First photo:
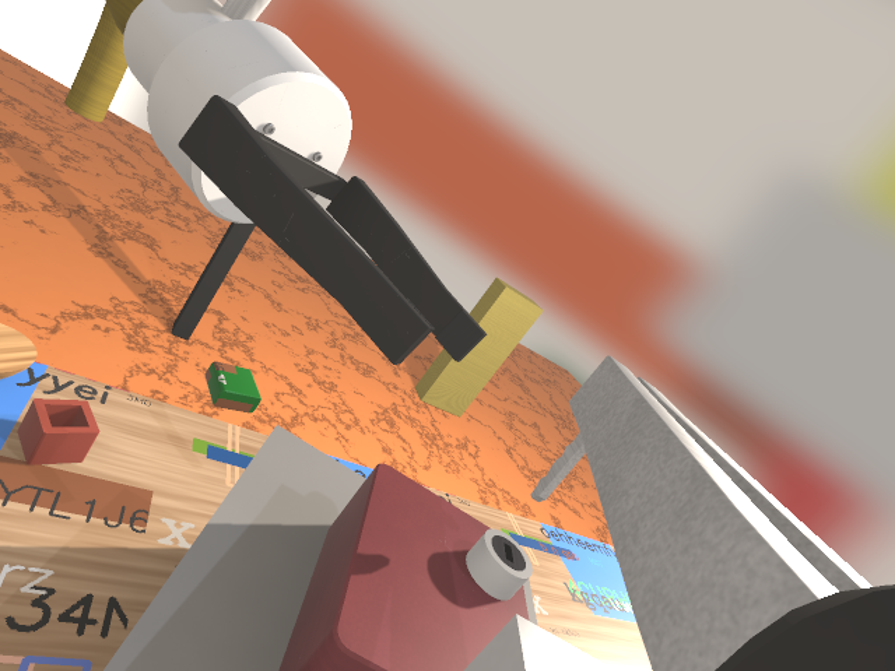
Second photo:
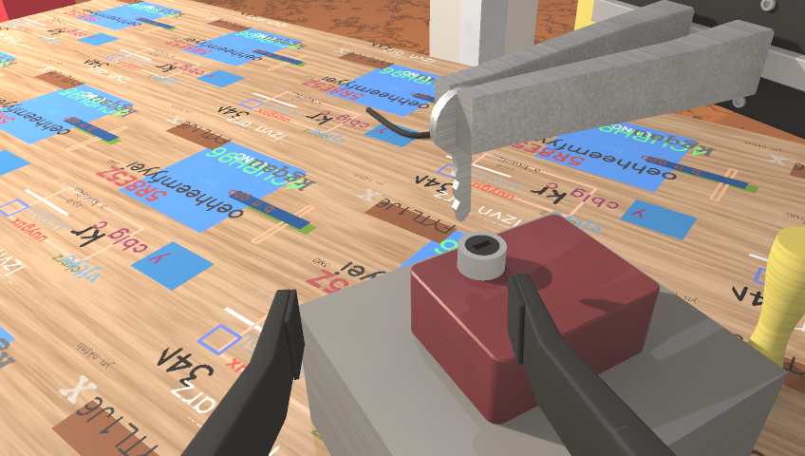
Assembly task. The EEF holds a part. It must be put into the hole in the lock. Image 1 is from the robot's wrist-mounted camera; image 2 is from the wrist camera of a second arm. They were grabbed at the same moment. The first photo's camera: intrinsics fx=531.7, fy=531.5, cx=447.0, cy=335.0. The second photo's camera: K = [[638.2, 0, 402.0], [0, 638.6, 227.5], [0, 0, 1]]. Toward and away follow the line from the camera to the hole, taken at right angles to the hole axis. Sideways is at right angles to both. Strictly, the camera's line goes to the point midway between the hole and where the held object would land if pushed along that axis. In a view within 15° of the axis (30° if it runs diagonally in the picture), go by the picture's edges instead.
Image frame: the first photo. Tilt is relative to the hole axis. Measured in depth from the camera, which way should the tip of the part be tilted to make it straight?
Away from the camera

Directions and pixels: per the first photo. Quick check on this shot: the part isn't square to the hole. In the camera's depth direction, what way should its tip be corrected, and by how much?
Away from the camera, 1.9°
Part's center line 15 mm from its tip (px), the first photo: [563, 464]
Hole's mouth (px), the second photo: [482, 245]
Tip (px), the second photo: [460, 219]
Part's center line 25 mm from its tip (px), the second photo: [460, 158]
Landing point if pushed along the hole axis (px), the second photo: [458, 253]
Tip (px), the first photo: [534, 498]
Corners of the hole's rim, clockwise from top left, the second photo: [471, 246], [488, 240], [492, 243], [476, 250]

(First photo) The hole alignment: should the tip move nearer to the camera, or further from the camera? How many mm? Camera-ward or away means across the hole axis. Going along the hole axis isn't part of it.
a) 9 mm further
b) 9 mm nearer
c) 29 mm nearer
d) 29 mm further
b

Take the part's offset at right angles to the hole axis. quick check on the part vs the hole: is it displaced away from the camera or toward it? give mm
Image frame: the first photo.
away from the camera, 9 mm
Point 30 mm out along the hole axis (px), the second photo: [486, 176]
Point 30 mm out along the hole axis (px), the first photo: [569, 484]
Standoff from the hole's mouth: 15 mm

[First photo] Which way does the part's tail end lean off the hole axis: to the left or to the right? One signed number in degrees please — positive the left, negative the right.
+0.9
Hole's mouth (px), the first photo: [508, 552]
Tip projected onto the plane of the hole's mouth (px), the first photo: [505, 531]
